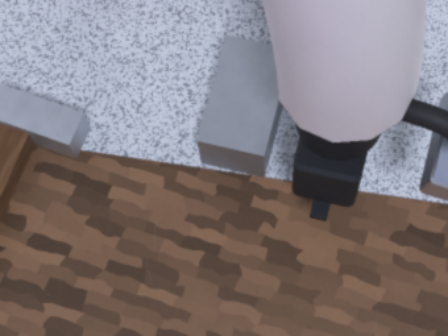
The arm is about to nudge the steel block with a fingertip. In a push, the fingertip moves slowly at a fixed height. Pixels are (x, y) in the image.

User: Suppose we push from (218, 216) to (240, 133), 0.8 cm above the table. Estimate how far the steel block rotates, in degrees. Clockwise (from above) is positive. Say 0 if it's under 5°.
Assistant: 0
